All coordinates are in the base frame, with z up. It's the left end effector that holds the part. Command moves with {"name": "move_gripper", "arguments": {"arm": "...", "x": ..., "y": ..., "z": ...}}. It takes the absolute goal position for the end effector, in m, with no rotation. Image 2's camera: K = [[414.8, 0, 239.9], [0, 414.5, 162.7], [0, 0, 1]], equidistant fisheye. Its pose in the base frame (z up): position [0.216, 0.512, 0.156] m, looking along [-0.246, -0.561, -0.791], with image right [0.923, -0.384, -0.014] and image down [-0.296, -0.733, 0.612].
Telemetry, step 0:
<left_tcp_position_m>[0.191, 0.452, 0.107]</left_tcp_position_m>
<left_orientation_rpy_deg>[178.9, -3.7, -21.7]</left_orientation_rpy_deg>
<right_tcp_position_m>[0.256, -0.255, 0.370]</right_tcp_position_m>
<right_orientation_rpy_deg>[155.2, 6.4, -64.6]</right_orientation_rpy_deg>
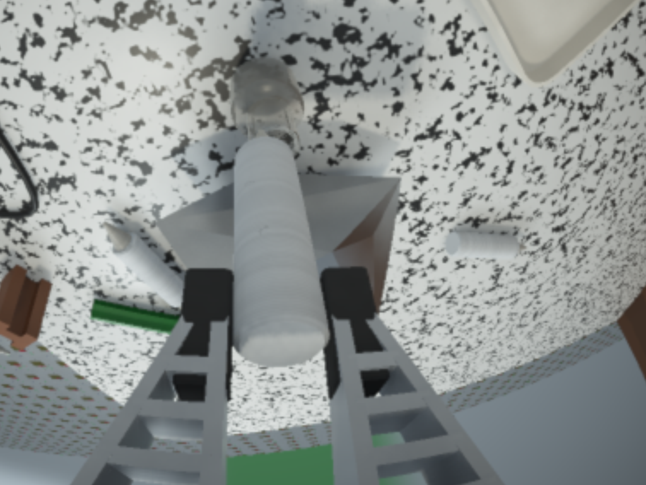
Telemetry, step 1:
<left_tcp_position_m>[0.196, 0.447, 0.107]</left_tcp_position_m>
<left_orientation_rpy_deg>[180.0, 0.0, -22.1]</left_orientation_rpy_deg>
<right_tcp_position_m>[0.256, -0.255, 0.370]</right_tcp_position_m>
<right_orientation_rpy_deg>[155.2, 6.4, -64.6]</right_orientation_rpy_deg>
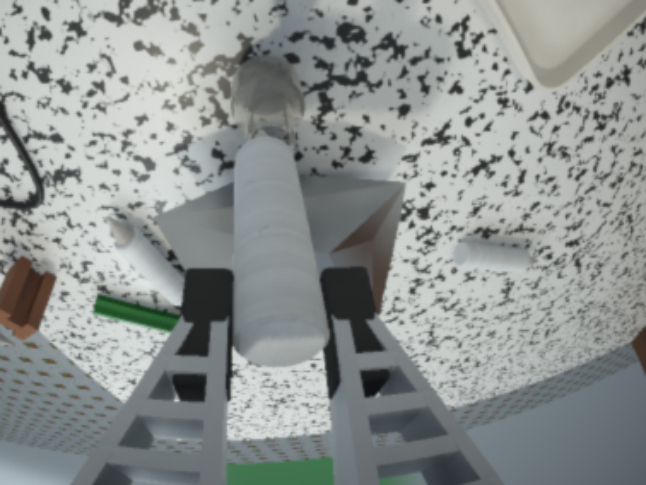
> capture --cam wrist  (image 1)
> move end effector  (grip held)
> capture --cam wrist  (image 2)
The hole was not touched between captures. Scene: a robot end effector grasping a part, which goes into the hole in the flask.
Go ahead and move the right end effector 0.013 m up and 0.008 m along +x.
{"name": "move_gripper", "arguments": {"arm": "right", "x": 0.264, "y": -0.255, "z": 0.383}}
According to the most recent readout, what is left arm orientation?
[180.0, 0.0, -22.1]
